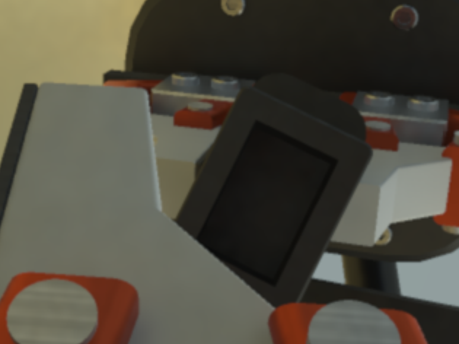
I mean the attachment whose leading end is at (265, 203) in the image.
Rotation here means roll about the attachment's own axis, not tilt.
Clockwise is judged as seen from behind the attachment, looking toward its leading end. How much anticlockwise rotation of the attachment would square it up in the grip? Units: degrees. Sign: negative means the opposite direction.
-19
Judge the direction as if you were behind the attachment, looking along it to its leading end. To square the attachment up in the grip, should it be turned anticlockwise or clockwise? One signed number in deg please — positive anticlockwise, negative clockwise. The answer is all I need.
-19
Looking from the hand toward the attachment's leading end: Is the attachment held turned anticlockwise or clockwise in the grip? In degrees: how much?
anticlockwise, 19°
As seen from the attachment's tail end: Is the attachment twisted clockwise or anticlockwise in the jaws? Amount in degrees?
anticlockwise, 19°
